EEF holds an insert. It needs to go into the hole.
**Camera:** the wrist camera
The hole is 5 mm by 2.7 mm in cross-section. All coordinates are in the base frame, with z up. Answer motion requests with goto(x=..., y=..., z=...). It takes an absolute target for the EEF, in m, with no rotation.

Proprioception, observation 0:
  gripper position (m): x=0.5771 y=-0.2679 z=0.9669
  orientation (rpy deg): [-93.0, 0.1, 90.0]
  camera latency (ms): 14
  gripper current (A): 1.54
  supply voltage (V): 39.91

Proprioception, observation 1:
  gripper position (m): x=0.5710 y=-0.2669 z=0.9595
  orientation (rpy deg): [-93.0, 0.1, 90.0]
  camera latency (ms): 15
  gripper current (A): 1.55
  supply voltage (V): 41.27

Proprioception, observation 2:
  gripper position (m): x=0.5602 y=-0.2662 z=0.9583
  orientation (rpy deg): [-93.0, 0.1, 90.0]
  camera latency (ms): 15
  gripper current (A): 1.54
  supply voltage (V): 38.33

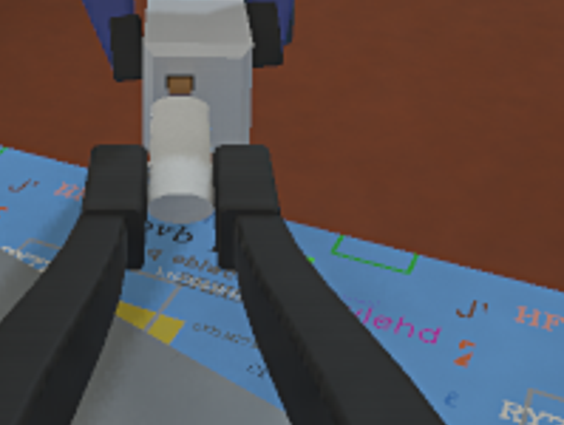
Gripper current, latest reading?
1.54 A
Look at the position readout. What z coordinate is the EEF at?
0.9583 m
